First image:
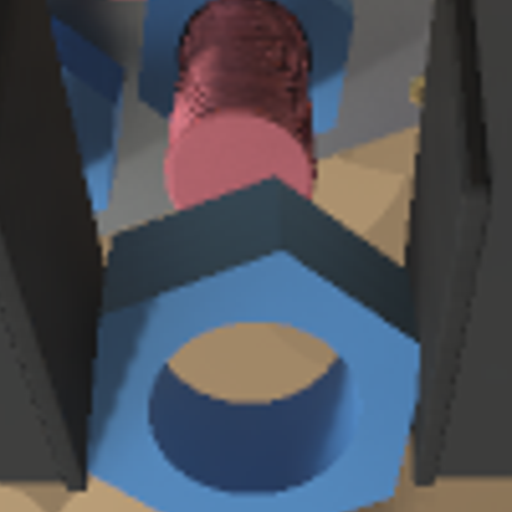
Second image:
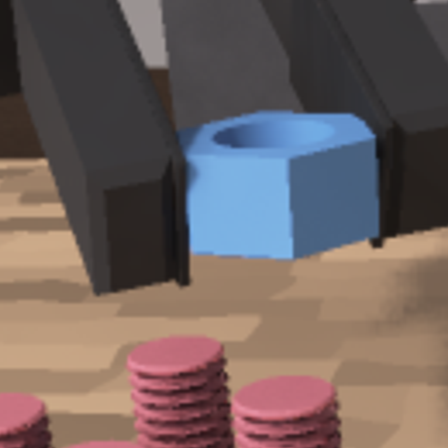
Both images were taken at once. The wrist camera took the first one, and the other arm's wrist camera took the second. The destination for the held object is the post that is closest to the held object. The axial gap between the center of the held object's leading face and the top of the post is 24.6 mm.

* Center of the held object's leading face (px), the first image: (251, 324)
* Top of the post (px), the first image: (241, 180)
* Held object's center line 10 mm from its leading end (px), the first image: (254, 387)
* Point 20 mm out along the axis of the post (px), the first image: (238, 274)
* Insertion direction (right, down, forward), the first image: [-0.09, -0.54, 0.84]
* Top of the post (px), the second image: (283, 393)
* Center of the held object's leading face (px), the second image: (280, 231)
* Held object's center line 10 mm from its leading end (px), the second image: (275, 160)
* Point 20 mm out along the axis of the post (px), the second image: (270, 260)
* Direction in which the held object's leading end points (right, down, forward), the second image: [0.06, 0.90, 0.43]
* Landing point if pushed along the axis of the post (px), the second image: (296, 397)
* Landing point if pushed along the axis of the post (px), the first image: (252, 202)
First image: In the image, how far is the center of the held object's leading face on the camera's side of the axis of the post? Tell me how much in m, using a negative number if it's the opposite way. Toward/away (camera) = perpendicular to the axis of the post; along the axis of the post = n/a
-0.0025
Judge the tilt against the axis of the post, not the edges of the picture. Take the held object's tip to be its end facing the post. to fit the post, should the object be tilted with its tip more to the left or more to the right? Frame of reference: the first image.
right
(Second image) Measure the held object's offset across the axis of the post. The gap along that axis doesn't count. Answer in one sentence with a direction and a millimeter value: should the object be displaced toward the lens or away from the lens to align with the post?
It should be displaced 2.2 mm away from the lens.
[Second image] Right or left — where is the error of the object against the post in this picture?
Right
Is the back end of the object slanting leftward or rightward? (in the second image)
It slants rightward.
